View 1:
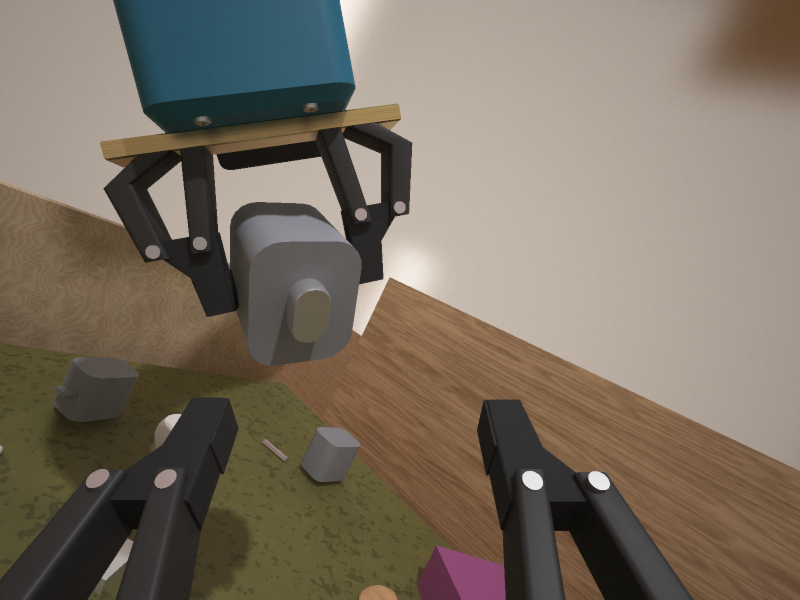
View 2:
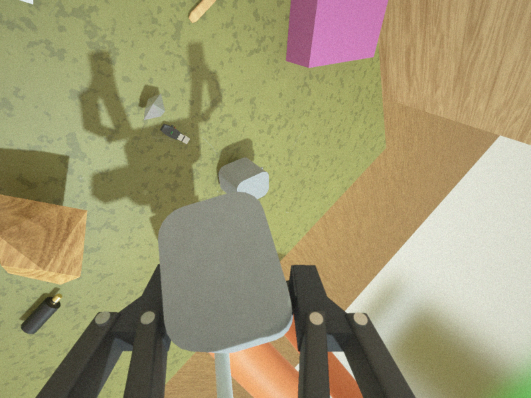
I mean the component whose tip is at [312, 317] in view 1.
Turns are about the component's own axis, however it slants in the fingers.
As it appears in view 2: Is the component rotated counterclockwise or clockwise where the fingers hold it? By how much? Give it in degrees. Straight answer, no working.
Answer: Counterclockwise, 15°
